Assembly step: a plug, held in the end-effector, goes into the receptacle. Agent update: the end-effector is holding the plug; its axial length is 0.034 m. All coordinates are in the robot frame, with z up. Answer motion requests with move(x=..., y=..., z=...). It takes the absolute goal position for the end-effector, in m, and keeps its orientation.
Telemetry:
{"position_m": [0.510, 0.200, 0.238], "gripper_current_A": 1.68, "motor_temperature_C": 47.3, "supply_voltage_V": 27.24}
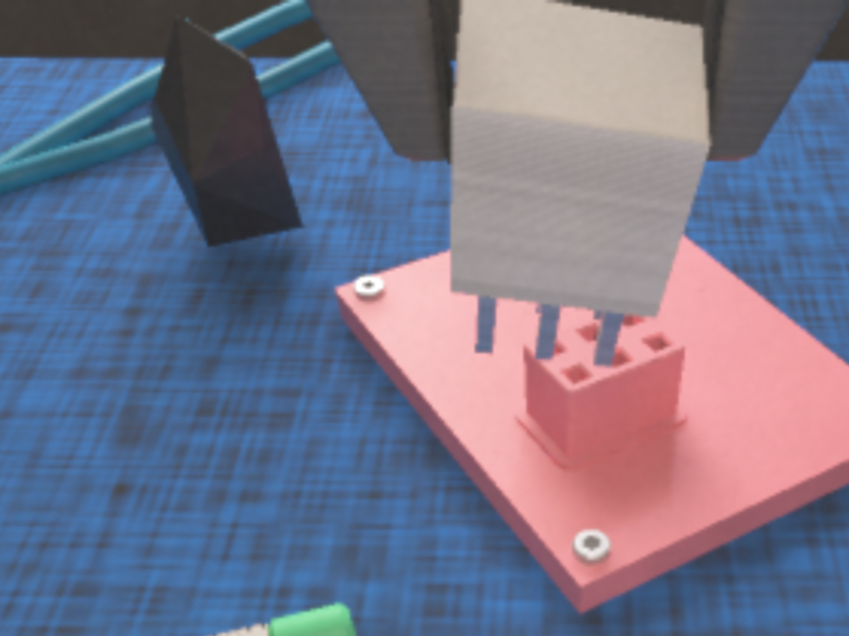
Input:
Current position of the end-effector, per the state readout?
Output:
[0.510, 0.200, 0.238]

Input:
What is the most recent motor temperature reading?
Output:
47.3 C

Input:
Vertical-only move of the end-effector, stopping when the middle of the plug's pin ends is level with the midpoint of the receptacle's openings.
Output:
move(x=0.510, y=0.200, z=0.221)

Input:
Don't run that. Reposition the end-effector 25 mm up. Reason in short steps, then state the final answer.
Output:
Now at [0.510, 0.200, 0.238]
Move by [0.000, 0.000, 0.025]
x: 0.510 + 0.000 = 0.510
y: 0.200 + 0.000 = 0.200
z: 0.238 + 0.025 = 0.263
Answer: move(x=0.510, y=0.200, z=0.263)
